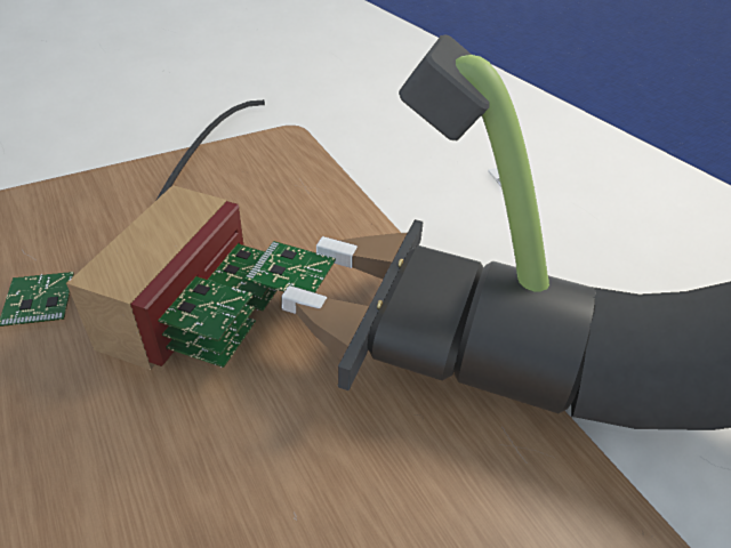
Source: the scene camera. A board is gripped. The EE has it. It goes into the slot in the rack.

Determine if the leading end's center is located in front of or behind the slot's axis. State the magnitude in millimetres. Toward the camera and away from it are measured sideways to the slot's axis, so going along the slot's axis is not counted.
0.1 mm behind
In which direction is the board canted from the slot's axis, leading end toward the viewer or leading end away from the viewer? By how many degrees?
0°
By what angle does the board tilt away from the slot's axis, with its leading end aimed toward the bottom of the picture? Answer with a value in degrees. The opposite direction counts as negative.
0
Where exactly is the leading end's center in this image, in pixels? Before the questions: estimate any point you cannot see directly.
(259, 259)
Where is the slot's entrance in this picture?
(222, 249)
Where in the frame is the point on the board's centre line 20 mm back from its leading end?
(291, 269)
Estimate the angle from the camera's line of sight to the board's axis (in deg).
67
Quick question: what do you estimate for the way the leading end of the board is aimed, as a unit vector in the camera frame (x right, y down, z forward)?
[-0.94, -0.26, 0.22]
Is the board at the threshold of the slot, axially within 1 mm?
no
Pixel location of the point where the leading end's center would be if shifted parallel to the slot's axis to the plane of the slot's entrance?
(222, 249)
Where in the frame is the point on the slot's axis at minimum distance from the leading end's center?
(259, 260)
